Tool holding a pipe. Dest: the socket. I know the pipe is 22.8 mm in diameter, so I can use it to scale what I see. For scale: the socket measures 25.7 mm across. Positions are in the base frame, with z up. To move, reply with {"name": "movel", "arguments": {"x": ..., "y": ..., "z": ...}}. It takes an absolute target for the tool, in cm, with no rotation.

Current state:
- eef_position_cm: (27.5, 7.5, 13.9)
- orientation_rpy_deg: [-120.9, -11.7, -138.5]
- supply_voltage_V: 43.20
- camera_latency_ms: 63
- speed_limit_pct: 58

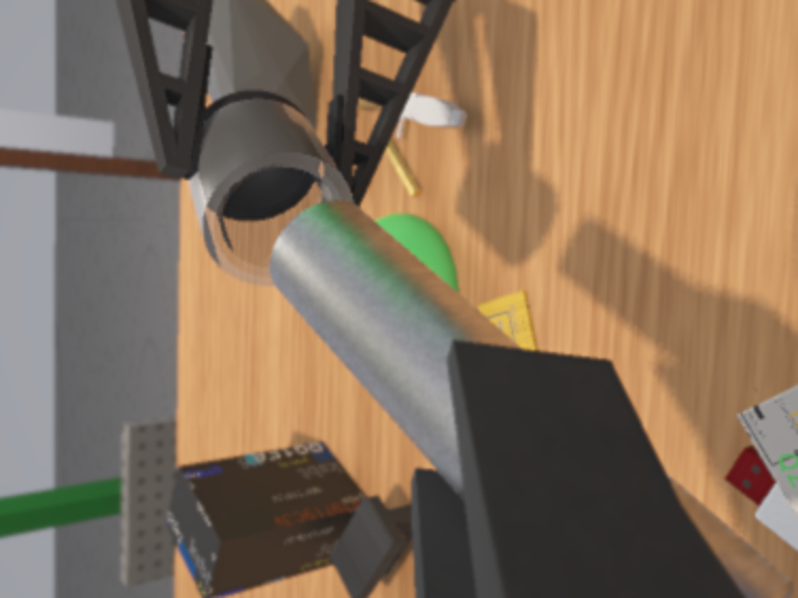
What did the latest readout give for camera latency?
63 ms
